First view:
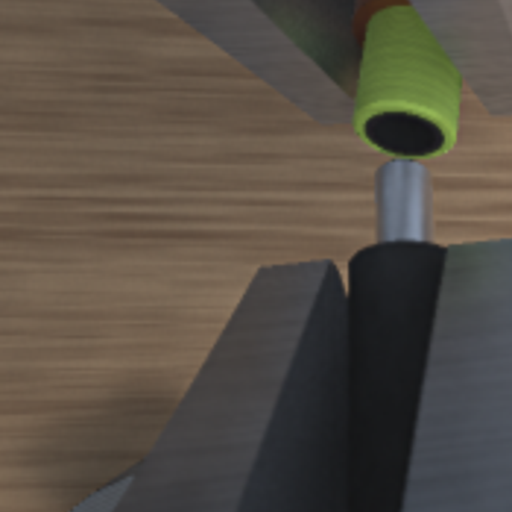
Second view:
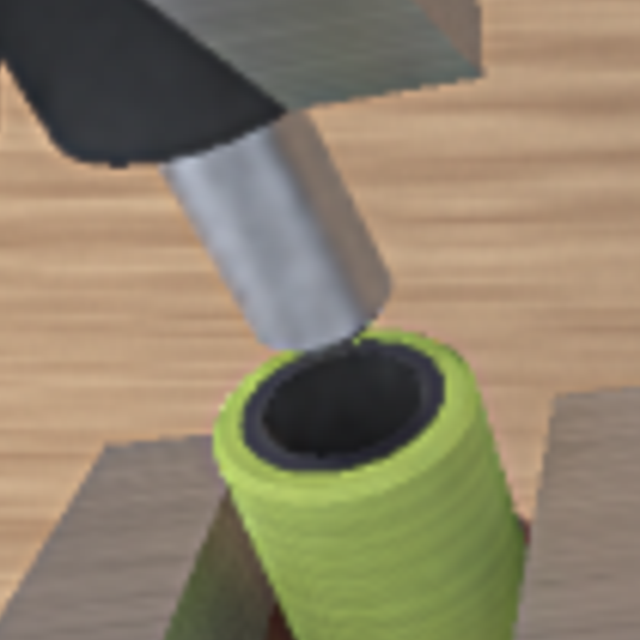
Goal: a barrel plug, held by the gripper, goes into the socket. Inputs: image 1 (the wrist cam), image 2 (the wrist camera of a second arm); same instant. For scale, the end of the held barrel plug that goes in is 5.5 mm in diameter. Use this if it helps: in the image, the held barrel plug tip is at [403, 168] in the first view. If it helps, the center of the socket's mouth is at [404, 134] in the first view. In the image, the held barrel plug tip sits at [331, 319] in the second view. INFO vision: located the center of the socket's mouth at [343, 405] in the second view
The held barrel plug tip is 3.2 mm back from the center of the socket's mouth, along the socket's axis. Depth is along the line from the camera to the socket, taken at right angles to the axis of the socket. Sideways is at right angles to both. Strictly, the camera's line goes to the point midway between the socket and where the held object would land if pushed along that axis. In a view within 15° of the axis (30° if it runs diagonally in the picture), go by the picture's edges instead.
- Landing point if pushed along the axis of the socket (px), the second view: [354, 381]
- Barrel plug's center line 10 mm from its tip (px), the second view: [212, 100]

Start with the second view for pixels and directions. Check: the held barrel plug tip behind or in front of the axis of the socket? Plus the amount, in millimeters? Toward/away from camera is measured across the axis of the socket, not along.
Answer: 1.2 mm behind

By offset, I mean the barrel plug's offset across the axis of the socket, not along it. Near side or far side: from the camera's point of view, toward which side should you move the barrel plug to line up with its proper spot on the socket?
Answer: Near side
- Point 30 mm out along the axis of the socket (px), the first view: [367, 421]

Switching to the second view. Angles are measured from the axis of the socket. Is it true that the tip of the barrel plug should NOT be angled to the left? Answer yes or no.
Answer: no
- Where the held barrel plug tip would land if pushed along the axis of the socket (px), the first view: [406, 142]
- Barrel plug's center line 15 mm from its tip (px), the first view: [407, 303]
